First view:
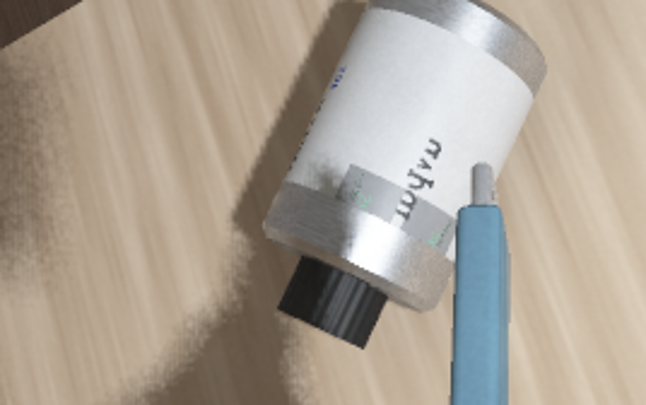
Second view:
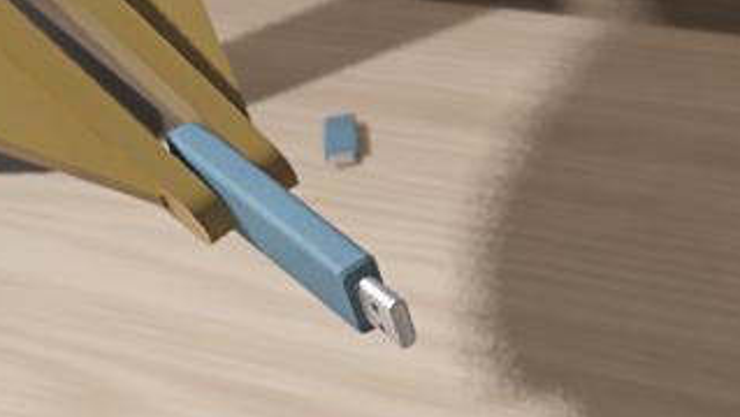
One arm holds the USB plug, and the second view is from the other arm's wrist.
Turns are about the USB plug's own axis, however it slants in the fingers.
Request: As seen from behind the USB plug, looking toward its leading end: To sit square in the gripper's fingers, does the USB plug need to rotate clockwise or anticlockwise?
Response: Clockwise

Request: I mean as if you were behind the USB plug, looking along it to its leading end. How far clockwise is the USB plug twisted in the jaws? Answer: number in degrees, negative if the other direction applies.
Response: -6.5
